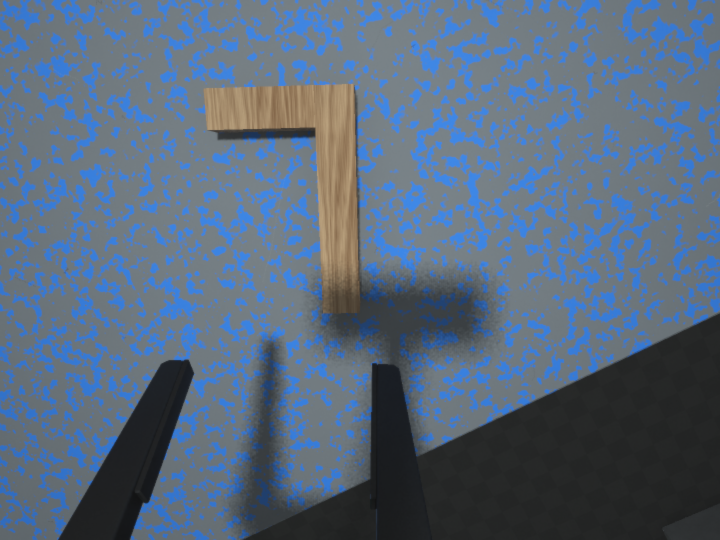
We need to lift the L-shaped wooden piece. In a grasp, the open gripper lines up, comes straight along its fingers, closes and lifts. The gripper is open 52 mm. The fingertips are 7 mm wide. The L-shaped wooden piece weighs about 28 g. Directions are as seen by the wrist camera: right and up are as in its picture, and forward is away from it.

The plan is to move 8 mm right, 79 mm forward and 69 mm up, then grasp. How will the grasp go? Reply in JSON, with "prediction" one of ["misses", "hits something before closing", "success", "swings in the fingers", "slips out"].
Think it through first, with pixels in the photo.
Open fingertips: (271, 181) and (384, 182)
Their height above the table: 26 mm
Way in: clear.
Between the pads: nothing. They close 10 mm short of it.
Answer: {"prediction": "misses"}
